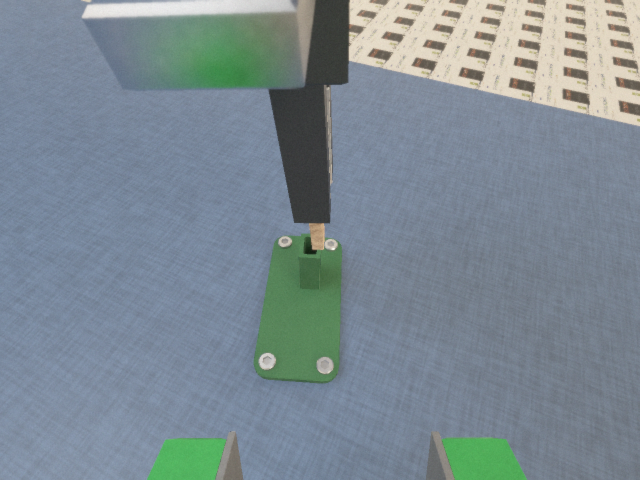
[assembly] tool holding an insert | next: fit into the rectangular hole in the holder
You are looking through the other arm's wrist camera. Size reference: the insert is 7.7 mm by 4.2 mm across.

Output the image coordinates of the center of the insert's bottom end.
x=318, y=241

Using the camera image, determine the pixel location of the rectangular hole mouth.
x=310, y=245

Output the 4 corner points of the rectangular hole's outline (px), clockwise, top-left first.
x=304, y=236, x=317, y=237, x=316, y=254, x=302, y=253

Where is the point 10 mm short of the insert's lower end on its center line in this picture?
x=317, y=225

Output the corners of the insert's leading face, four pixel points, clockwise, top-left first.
x=313, y=232, x=324, y=232, x=323, y=250, x=312, y=250

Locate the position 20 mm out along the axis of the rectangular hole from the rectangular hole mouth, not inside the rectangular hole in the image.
x=310, y=211

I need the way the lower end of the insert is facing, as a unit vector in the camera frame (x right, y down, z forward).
[0.06, 0.54, 0.84]

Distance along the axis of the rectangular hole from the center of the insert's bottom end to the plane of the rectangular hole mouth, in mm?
9.1 mm

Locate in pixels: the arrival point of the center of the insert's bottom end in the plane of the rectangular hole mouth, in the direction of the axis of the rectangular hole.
x=318, y=255

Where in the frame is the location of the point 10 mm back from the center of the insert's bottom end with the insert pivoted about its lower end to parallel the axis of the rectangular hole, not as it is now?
x=319, y=223

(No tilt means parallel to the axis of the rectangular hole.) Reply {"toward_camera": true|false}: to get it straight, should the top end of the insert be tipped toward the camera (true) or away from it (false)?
{"toward_camera": false}

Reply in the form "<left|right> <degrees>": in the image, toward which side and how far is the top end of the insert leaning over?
left 4

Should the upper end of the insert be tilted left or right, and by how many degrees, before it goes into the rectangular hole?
Right, 4 degrees

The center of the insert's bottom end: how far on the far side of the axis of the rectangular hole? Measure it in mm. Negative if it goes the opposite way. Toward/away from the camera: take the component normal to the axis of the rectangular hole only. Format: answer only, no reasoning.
-4.8

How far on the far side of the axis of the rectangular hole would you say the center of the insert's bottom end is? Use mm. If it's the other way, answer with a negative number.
-4.8

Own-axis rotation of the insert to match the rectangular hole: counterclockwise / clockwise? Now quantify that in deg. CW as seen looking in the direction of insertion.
0 degrees
